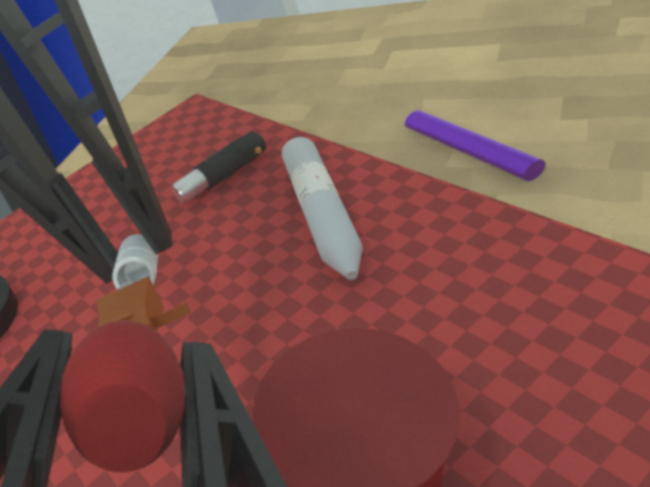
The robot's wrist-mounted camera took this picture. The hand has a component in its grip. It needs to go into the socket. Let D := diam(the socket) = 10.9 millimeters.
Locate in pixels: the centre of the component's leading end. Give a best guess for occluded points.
[130, 297]
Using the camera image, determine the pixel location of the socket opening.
[133, 277]
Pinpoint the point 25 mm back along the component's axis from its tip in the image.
[128, 323]
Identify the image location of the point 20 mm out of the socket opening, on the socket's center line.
[128, 304]
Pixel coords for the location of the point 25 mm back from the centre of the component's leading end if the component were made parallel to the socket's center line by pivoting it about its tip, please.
[123, 336]
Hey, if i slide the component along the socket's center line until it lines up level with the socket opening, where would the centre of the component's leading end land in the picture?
[133, 283]
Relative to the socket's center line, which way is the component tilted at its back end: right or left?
right
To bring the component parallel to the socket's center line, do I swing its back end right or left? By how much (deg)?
1.8 deg left
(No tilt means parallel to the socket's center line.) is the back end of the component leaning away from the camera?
no
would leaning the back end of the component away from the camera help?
yes
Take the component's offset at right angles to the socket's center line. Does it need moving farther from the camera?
No.
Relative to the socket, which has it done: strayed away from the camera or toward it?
away
